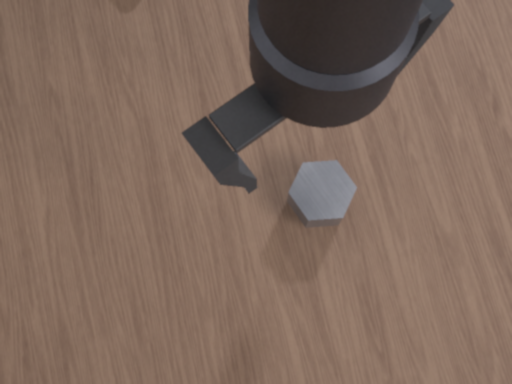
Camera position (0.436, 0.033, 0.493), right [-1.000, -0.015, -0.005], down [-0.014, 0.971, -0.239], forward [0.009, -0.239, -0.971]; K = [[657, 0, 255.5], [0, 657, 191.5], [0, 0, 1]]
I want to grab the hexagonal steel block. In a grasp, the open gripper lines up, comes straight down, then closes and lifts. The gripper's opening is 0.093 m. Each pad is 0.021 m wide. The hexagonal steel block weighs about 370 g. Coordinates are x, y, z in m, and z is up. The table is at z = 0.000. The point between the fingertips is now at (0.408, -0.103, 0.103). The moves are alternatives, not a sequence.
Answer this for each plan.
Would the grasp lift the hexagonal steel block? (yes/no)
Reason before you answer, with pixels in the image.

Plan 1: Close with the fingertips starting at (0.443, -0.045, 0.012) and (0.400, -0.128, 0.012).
Open fingertips: (251, 245) and (309, 139)
Their height above the table: 0.012 m
Way in: clear.
The fingers overlap it by 0.016 m from their tips.
They meet a corner or a slope.
That's too steep for friction to hold.
Answer: no

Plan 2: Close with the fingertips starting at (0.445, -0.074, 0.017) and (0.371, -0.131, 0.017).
Open fingertips: (249, 205) and (347, 134)
Their height above the table: 0.017 m
Way in: clear.
The fingers overlap it by 0.012 m from their tips.
They meet a corner or a slope.
That's too steep for friction to hold.
Answer: no

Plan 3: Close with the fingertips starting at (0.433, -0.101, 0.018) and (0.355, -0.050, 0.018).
Open fingertips: (265, 170) and (371, 238)
Their height above the table: 0.018 m
Way in: clear.
The fingers overlap it by 0.011 m from their tips.
Width at the pads: 0.045 m
Once gripped, the pads press on it head-on.
Weight: about 370 g
Center of mass: (320, 194), 0.009 m horizontally from the middle of where it's gripped
The pads can hold that.
Answer: yes

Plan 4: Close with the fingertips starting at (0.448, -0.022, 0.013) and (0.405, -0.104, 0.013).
Open fingertips: (243, 277) and (302, 169)
Their height above the table: 0.013 m
Way in: a finger hits the hexagonal steel block at (316, 169).
Answer: no

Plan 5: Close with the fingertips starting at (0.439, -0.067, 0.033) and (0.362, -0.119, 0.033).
Open fingertips: (258, 211) and (363, 142)
Their height above the table: 0.033 m
Way in: clear.
Between the pads: nothing. They close 0.004 m short of it.
Answer: no
